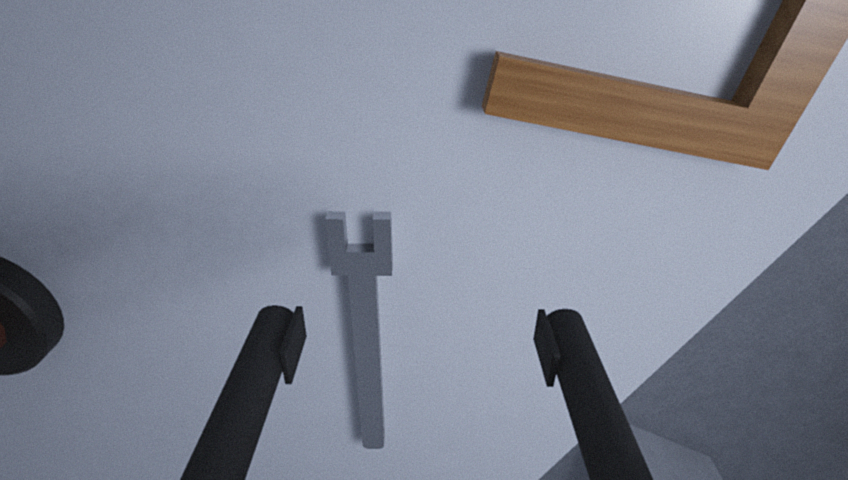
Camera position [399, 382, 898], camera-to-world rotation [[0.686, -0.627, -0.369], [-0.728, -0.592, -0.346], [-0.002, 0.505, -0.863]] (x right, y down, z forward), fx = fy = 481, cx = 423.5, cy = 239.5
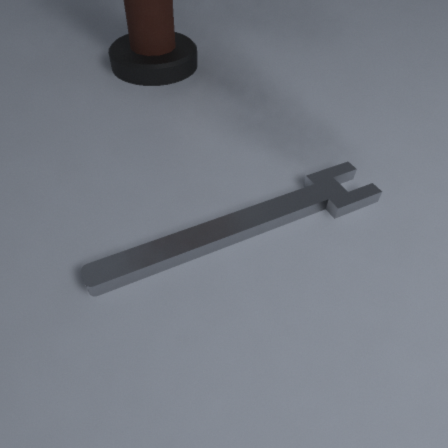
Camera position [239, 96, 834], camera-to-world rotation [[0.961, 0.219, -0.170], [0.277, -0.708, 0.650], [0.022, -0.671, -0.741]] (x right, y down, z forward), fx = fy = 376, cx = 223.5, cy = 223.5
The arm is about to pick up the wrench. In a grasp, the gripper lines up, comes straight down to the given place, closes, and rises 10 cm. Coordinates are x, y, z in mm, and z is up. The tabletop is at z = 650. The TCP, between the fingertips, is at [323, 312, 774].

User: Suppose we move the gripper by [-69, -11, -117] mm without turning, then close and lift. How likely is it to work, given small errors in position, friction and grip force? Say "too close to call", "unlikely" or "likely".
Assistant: too close to call

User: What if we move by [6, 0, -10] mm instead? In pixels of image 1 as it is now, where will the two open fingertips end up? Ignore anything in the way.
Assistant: [321, 292] and [541, 294]

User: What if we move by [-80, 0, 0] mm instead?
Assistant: [183, 436] and [378, 438]
